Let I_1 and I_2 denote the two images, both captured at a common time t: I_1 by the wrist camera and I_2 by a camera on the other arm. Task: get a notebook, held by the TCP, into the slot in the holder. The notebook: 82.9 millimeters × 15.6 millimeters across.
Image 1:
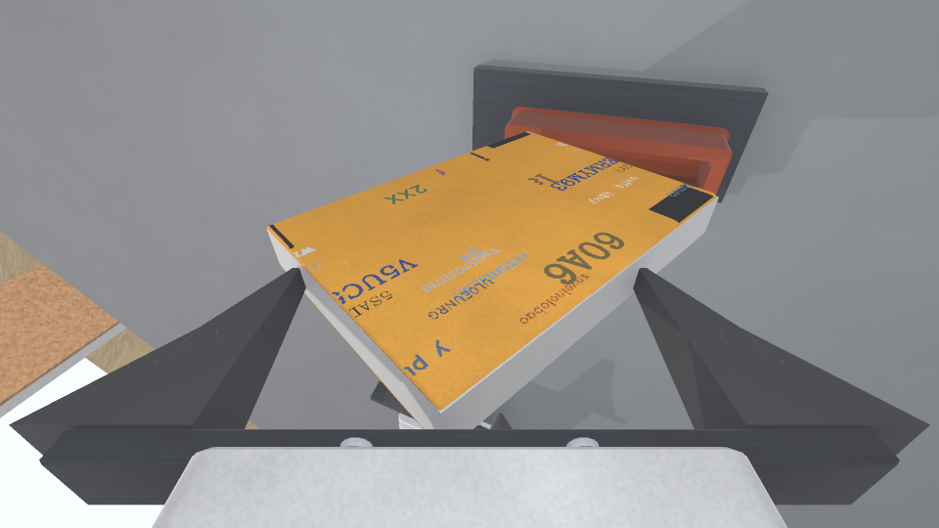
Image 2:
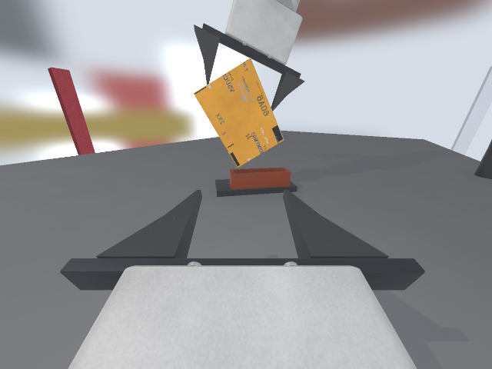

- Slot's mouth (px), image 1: [605, 166]
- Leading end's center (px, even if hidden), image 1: [603, 175]
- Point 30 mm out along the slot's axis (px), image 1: [600, 195]
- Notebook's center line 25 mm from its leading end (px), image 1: [563, 196]
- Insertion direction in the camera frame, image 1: [0.32, -0.56, 0.76]
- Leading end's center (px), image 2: [259, 152]
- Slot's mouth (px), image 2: [260, 170]
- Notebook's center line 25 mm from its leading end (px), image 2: [252, 138]
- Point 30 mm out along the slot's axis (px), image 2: [261, 151]
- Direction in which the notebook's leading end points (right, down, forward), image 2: [0.47, 0.76, 0.45]
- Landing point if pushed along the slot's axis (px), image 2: [258, 169]
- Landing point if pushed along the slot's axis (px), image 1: [607, 151]

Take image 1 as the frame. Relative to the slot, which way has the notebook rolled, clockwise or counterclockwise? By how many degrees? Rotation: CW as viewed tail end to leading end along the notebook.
1° counterclockwise

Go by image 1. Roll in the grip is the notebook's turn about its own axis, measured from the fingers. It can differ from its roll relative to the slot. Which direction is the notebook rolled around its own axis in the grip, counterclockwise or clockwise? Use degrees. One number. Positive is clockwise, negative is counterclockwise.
-1

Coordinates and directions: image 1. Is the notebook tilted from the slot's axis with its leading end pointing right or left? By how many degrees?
30° right

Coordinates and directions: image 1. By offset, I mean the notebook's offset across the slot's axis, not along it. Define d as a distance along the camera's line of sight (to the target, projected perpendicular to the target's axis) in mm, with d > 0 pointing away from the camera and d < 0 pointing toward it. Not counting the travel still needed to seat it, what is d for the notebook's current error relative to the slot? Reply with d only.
-7.0

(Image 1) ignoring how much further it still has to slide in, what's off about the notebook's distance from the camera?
it's too close
